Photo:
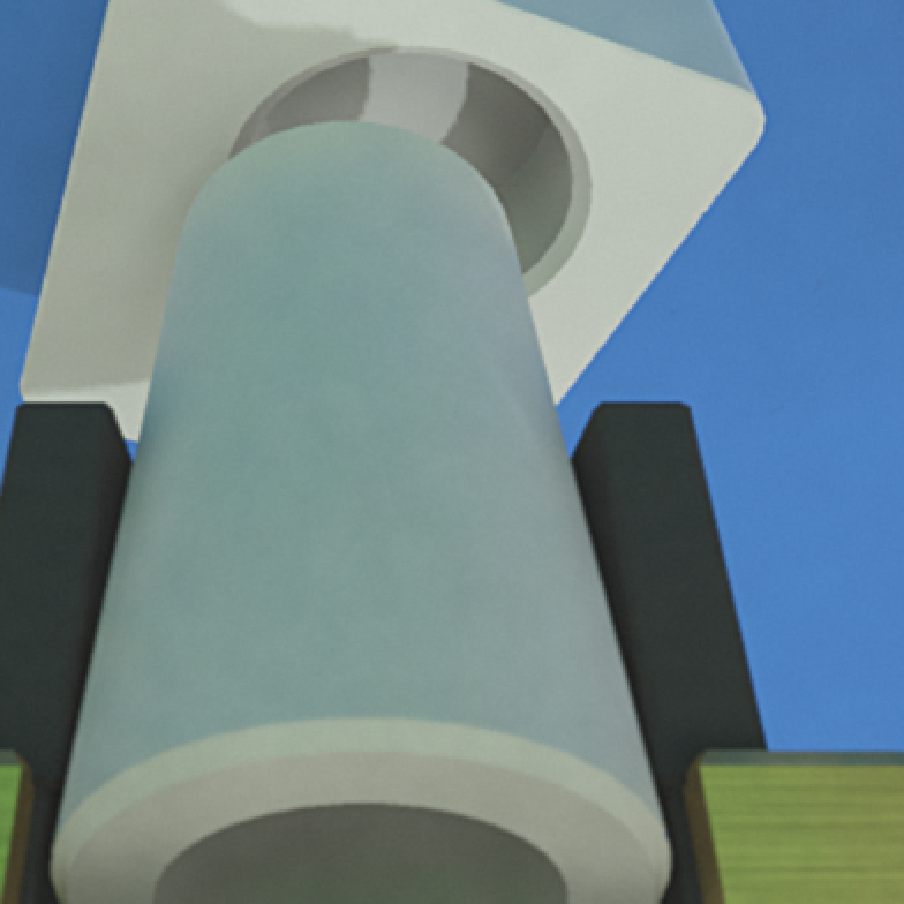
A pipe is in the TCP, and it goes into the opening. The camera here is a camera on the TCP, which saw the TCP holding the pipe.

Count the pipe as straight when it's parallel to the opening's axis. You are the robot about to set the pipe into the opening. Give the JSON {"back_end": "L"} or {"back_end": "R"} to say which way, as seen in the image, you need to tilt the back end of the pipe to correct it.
{"back_end": "L"}
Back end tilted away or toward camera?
toward
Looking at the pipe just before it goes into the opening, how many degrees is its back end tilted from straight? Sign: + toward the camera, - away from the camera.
+6°
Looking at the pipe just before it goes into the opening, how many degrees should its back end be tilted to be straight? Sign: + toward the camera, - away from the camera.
-6°
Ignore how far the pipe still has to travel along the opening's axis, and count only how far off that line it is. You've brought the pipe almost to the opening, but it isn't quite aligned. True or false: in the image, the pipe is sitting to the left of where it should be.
True
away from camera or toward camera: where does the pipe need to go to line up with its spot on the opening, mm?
toward camera, 3 mm
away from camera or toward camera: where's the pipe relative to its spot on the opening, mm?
away from camera, 3 mm
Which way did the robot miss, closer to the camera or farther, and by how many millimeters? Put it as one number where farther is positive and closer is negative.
+3 mm
